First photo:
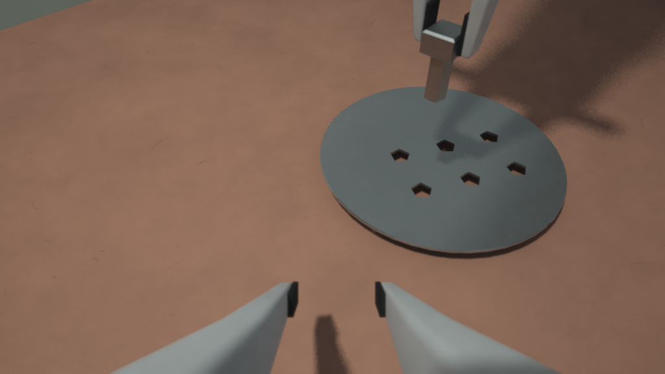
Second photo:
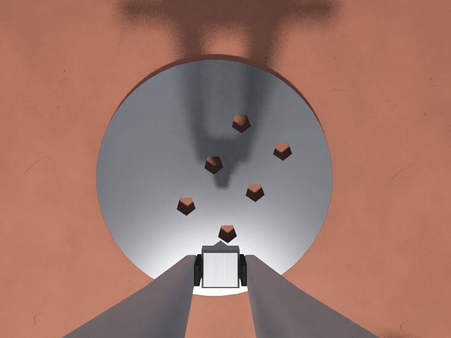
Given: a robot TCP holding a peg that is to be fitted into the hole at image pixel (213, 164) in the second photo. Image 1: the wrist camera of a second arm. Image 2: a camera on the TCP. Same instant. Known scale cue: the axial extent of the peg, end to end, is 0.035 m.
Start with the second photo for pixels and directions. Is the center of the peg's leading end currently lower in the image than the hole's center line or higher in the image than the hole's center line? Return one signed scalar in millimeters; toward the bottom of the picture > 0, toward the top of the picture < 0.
+42.2
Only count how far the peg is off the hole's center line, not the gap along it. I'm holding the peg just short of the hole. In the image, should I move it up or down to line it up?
up
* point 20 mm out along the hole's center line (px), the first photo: [451, 120]
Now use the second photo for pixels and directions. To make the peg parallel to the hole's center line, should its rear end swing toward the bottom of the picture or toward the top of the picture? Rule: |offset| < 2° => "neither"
neither
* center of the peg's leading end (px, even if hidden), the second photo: [220, 251]
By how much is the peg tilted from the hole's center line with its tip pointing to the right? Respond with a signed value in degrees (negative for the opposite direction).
0
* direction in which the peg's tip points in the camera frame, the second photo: [0.00, 0.00, 1.00]
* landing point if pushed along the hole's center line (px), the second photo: [220, 231]
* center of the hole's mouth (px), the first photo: [445, 145]
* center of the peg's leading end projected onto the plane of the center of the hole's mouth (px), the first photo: [416, 185]
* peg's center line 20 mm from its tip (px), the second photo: [220, 261]
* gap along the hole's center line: 60.5 mm
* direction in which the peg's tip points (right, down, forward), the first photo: [-0.01, 0.70, 0.71]
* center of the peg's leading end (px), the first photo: [433, 97]
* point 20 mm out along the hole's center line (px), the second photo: [213, 164]
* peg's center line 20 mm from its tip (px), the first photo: [441, 59]
